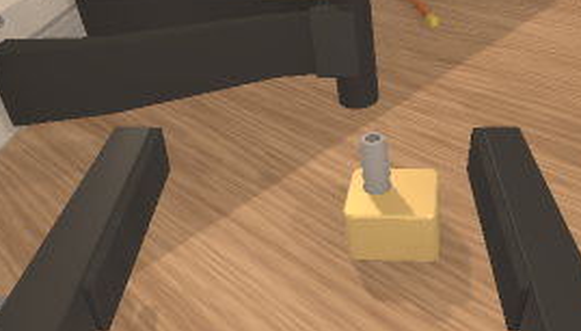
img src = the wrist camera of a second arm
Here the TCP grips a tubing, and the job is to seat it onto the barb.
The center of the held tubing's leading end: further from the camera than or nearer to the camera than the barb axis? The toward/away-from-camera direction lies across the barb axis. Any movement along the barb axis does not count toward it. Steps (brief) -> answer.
Leading end at (358, 99), barb at (372, 138)
Gap along the axis ≈ 22.7 mm
Pushed straight on, it lands at (364, 148)
Its miss has a component of 9.8 px nearer to the camera
Scale that way ≈ 1.33 px/mm
Offset = 9.8 / 1.33 = 7.4 mm
Answer: Nearer
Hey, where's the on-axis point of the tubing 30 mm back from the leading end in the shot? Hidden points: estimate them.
(351, 26)
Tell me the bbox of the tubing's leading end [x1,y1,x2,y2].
[338, 90, 379, 109]
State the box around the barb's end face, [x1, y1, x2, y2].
[360, 131, 384, 144]
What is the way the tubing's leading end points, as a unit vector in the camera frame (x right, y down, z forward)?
[0.10, 0.87, 0.48]
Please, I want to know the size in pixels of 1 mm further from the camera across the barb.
1.3
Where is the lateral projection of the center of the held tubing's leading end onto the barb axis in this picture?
(367, 89)
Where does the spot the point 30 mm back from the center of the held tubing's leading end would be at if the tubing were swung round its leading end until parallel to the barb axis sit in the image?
(350, 26)
